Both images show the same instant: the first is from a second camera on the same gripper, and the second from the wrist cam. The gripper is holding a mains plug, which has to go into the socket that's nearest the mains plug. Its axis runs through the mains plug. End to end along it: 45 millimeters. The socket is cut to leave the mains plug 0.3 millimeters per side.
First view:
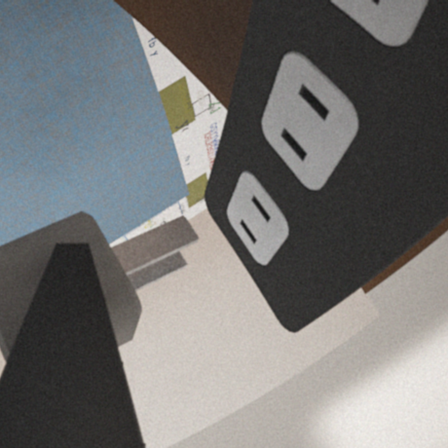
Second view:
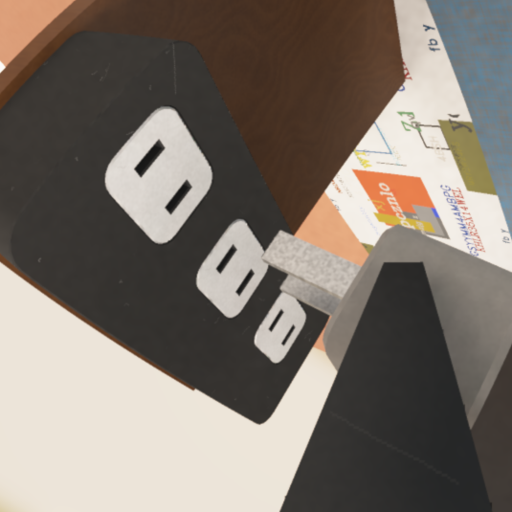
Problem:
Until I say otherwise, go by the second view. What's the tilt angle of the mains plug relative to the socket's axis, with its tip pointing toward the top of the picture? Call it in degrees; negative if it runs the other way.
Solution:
1.2

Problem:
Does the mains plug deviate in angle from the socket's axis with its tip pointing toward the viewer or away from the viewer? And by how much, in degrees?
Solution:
toward, 3.2 degrees

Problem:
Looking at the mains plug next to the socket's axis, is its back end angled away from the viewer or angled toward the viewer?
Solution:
away

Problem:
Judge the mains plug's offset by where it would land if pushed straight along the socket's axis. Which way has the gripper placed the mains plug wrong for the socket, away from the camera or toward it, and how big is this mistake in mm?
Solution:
Away from the camera, 11.9 mm.

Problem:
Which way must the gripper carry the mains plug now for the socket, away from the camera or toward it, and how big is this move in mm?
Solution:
Toward the camera, 11.9 mm.
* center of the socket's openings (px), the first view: (254, 220)
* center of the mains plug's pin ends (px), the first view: (186, 241)
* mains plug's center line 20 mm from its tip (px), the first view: (106, 278)
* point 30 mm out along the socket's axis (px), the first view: (160, 268)
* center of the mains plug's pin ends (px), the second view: (279, 261)
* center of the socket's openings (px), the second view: (164, 178)
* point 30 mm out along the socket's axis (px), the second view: (281, 226)
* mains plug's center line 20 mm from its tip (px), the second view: (371, 305)
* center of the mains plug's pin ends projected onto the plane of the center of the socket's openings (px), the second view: (188, 220)
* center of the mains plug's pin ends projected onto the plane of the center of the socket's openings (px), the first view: (271, 198)

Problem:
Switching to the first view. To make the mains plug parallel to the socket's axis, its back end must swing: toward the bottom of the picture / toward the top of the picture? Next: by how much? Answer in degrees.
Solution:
down, 1.1 degrees

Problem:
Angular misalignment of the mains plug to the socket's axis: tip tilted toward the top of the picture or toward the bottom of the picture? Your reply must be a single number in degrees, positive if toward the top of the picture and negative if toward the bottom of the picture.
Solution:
-1.1
